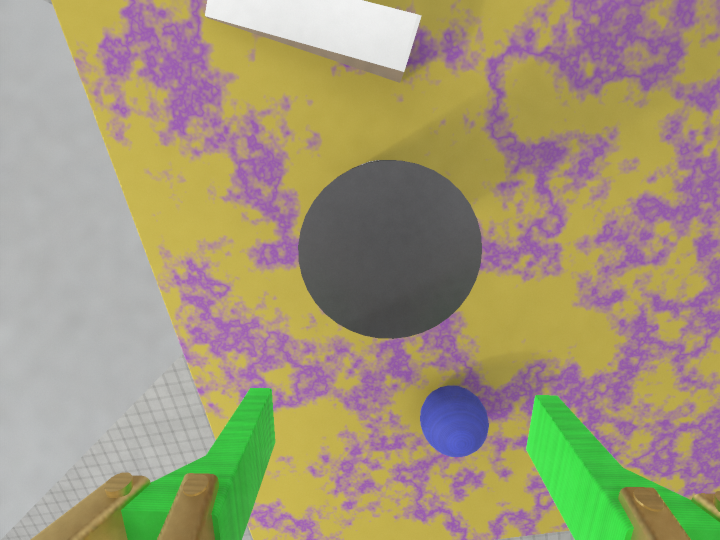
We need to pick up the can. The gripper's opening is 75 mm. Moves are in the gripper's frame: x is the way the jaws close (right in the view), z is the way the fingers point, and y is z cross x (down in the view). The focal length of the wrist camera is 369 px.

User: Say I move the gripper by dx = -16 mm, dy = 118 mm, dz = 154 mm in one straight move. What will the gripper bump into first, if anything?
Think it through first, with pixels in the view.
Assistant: Path of the gripper's tip: (400, 419) to (359, 414)
Height above the table: 146 mm to -8 mm
After 139 mm, a finger hits the ball at (431, 428).
Answer: The ball

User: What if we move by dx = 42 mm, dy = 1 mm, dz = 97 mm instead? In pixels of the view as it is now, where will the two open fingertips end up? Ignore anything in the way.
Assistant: (395, 301) and (535, 304)

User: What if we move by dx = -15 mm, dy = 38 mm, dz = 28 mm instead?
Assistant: (259, 449) and (449, 455)

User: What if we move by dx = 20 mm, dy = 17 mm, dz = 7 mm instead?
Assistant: (341, 449) and (576, 456)

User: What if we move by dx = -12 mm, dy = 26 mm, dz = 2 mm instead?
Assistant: (242, 478) and (478, 486)

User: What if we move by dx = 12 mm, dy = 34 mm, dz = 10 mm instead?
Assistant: (320, 480) and (538, 487)

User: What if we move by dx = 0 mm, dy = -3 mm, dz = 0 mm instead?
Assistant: (273, 407) and (532, 414)

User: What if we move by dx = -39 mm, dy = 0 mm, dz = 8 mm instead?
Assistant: (156, 397) and (392, 403)
